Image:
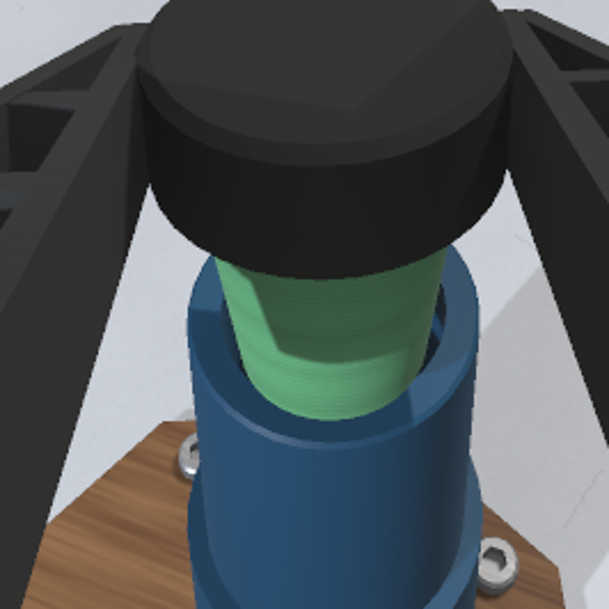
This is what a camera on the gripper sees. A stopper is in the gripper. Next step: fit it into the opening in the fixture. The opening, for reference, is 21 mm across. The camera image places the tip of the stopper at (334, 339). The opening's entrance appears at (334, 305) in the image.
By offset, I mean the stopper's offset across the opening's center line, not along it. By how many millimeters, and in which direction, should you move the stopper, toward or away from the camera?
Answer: 6.2 mm away from the camera
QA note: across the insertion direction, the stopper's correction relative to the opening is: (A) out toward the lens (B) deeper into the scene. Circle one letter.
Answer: B
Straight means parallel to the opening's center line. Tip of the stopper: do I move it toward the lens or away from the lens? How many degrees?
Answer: Away from the lens, 7°
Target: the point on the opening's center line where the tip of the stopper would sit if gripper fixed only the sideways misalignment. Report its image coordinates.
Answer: (333, 280)
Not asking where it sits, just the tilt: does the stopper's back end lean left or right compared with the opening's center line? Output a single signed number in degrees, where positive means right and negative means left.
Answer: -1
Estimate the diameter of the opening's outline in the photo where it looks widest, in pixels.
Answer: 225
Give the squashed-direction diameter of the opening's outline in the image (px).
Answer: 195
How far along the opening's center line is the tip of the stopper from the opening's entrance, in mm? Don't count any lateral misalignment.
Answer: 3.5 mm
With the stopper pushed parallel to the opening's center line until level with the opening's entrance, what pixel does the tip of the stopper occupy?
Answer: (334, 365)
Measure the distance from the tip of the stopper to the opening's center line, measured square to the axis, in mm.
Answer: 6.2
